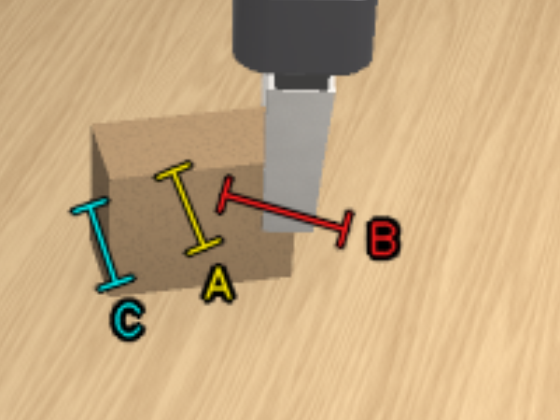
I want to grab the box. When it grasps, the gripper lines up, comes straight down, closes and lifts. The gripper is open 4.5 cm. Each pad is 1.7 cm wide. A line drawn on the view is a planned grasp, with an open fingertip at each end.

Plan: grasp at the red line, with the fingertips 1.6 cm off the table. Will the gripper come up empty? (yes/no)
yes
